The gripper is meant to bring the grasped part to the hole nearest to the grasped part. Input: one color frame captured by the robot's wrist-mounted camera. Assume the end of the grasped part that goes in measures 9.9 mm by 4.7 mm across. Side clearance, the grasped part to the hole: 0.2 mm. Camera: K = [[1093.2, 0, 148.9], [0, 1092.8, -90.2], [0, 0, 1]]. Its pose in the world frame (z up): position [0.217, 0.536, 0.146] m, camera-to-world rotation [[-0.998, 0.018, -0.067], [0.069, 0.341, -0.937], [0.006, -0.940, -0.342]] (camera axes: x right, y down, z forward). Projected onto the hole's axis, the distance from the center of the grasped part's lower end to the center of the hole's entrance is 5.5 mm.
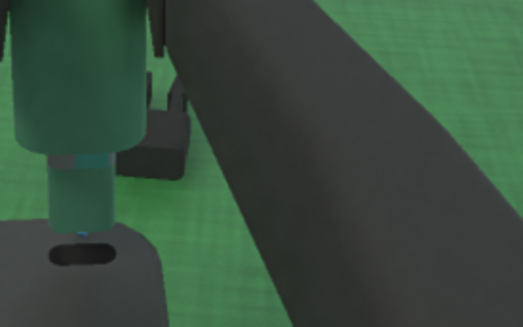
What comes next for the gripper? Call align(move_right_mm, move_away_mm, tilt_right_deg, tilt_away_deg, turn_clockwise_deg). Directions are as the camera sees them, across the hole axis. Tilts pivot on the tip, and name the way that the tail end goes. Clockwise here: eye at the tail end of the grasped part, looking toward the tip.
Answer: align(0.0, 0.0, 0, 0, 0)

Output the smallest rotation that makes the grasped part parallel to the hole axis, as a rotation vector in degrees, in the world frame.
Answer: [0, 0, 0]

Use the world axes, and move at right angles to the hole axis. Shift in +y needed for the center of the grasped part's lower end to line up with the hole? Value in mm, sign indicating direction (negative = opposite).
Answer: 0.0

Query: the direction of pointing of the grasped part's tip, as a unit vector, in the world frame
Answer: [0.00, 0.00, -1.00]
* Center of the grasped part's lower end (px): (81, 223)
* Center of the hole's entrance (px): (82, 254)
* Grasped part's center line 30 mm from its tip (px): (78, 43)
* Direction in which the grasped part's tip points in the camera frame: [-0.01, 0.94, 0.34]
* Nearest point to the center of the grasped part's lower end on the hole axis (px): (81, 223)
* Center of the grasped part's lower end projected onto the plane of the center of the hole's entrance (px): (82, 254)
